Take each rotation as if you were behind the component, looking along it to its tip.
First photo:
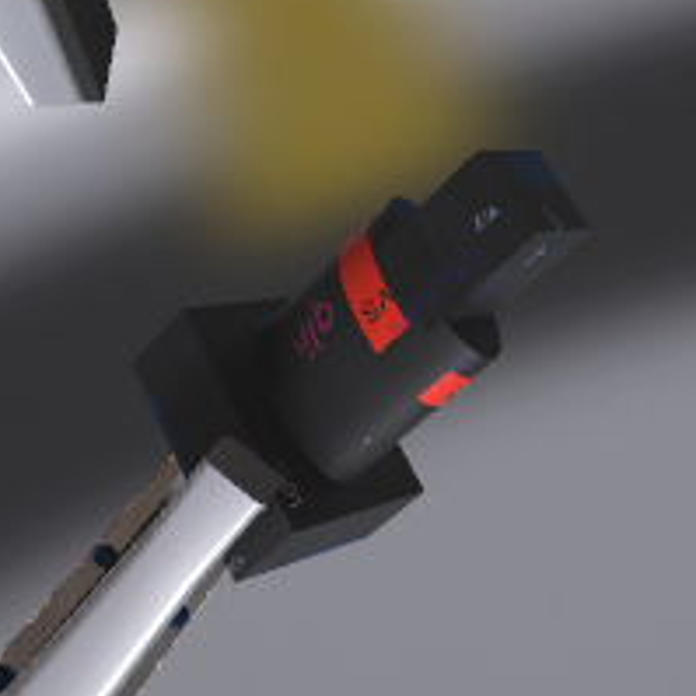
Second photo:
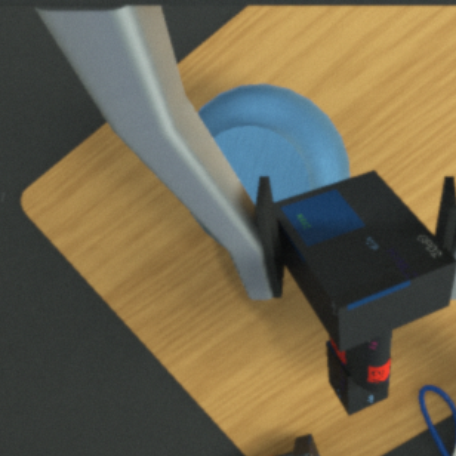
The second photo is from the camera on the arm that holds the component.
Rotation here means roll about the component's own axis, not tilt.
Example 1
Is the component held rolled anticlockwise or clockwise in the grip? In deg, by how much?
28° anticlockwise

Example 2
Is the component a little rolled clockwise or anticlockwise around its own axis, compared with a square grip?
Anticlockwise

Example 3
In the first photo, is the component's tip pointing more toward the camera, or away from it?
Toward
